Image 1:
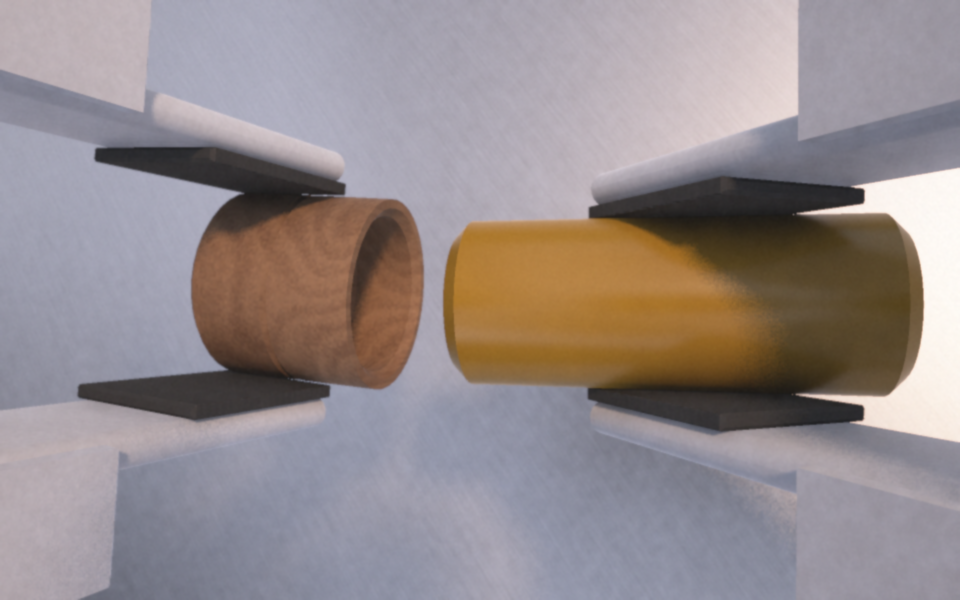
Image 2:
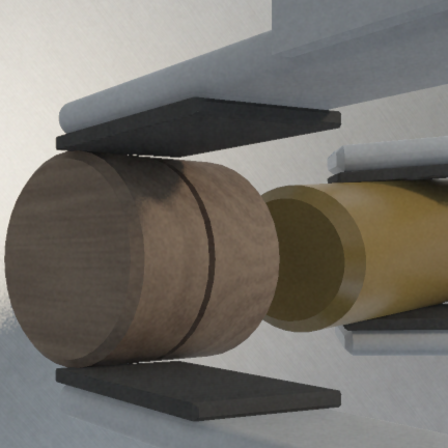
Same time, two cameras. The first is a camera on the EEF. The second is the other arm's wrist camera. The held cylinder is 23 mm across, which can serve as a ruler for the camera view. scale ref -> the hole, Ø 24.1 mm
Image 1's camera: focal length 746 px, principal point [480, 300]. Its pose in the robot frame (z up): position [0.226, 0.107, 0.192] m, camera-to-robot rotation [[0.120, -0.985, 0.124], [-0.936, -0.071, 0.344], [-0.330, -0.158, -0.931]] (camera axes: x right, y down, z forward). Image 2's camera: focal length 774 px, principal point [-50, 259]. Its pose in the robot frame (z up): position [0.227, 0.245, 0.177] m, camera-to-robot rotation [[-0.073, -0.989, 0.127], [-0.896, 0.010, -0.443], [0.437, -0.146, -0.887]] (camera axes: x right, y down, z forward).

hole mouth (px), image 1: [389, 294]
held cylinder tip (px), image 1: [461, 302]
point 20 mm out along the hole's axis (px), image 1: [515, 305]
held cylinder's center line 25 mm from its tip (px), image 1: [641, 303]
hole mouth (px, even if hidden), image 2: [195, 259]
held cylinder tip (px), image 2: [284, 260]
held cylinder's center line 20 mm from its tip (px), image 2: [356, 250]
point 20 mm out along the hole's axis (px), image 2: [281, 259]
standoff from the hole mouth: 13.5 mm
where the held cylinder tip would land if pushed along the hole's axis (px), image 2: [224, 260]
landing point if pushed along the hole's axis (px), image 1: [374, 295]
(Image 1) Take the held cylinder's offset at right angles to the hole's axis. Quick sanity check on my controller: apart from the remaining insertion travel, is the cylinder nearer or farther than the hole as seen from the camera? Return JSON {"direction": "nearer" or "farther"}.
{"direction": "nearer"}
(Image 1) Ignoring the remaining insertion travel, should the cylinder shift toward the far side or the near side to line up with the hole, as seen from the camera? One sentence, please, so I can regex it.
It should shift toward the far side.
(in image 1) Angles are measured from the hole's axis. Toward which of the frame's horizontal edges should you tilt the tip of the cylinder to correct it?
Toward the top edge
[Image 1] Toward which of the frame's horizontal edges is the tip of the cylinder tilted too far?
Toward the bottom edge
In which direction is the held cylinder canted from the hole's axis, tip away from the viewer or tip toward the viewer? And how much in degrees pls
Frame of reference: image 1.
3° toward
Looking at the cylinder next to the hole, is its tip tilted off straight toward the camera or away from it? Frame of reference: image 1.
Its tip is tilted off toward the camera.
